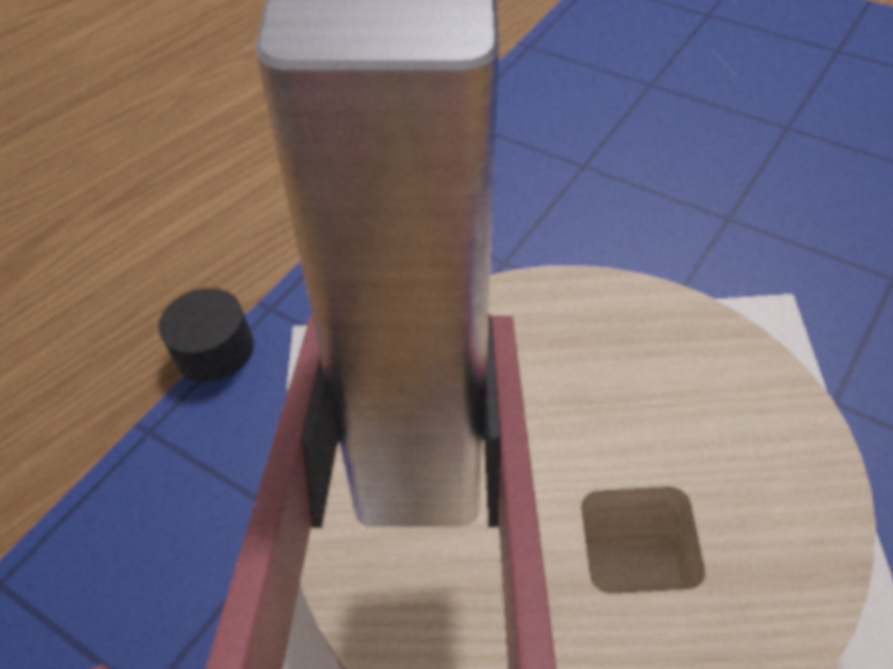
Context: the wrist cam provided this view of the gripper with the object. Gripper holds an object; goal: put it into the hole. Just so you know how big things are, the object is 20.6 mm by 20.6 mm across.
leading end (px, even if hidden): (418, 472)
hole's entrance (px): (641, 538)
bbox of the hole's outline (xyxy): [578, 484, 709, 595]
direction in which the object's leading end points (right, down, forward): [-0.01, 0.59, 0.81]
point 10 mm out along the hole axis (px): (647, 514)
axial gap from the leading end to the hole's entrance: 29.9 mm
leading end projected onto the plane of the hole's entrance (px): (433, 549)
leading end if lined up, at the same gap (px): (659, 459)
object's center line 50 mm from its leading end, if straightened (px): (377, 268)
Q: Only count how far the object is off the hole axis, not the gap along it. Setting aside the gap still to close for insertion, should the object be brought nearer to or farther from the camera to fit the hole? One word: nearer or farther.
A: farther
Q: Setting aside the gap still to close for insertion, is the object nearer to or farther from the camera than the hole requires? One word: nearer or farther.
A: nearer
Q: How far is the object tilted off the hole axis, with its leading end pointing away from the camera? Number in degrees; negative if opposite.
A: 1
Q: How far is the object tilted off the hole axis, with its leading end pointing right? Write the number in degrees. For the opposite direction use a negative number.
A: -4
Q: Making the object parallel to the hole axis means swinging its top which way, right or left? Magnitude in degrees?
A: left, 4°
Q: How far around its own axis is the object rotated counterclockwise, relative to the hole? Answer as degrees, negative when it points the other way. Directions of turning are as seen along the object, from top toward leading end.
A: -1
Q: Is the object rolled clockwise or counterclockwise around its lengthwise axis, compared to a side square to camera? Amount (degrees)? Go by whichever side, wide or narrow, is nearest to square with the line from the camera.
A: clockwise, 5°
